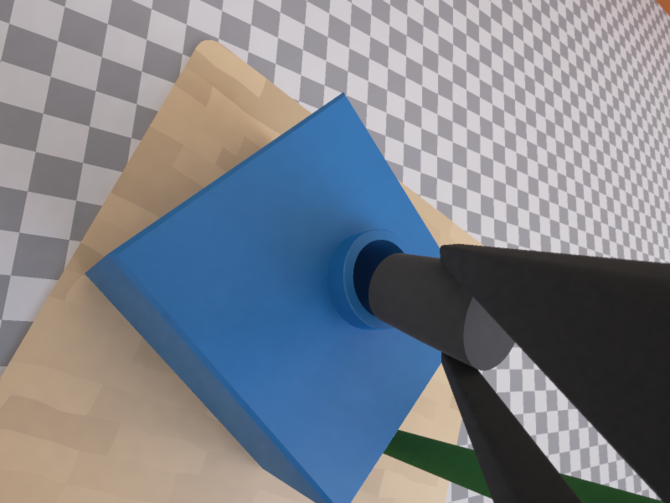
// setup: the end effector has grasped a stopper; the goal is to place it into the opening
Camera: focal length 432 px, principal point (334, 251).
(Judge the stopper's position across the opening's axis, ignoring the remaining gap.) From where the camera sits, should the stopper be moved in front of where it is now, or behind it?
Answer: in front

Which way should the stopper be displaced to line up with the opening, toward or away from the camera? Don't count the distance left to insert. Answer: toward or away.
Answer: toward

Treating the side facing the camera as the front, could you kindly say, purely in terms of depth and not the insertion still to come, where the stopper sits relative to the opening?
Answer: Behind it

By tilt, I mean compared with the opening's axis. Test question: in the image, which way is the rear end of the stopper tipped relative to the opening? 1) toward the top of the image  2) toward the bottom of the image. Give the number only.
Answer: 2

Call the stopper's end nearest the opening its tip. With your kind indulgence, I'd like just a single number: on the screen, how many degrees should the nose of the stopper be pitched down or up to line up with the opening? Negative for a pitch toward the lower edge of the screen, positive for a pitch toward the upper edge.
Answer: -16°

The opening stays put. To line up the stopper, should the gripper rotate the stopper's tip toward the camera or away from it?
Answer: Rotate the tip 2° away from the camera.

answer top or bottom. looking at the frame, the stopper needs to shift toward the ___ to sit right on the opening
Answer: top

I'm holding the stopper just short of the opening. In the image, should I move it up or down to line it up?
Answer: up

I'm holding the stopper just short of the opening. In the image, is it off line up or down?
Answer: down
